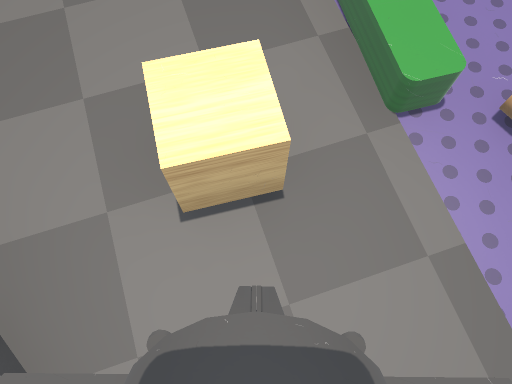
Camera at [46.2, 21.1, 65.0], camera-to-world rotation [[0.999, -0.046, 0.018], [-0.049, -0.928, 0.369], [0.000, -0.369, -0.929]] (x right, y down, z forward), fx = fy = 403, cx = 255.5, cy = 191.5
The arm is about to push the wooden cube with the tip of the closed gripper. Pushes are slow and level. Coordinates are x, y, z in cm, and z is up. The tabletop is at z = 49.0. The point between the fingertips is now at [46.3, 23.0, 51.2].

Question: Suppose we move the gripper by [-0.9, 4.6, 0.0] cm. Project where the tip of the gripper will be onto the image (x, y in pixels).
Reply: [226, 167]

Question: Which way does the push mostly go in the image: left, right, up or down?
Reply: up

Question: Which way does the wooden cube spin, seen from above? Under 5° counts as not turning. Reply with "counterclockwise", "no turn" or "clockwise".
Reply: no turn
